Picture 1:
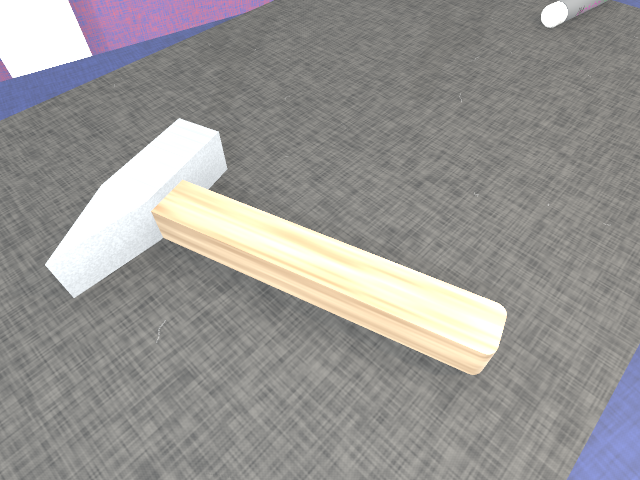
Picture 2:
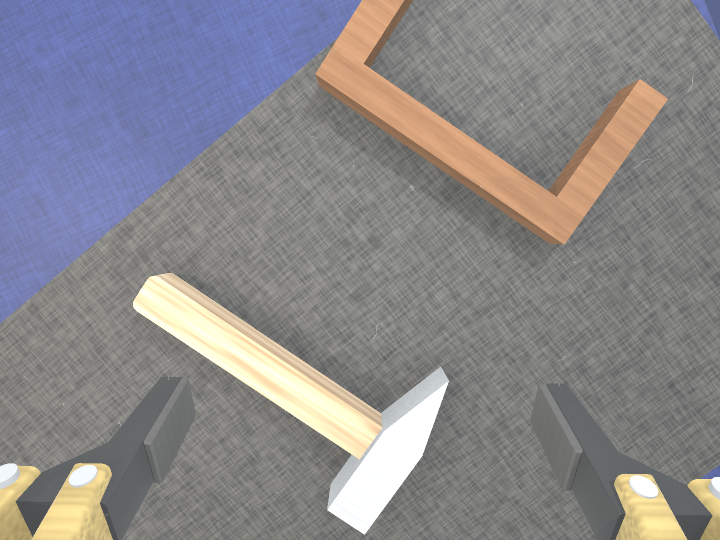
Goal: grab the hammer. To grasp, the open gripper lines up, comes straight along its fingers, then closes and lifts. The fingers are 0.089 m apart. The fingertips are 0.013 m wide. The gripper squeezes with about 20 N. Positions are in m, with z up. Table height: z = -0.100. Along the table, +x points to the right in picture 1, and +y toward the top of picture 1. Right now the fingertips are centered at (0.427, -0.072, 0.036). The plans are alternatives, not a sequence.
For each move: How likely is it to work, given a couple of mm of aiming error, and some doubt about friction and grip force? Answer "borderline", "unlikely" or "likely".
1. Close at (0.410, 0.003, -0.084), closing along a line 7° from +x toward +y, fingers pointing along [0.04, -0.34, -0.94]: borderline
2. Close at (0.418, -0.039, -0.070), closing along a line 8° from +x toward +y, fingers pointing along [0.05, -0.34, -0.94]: unlikely
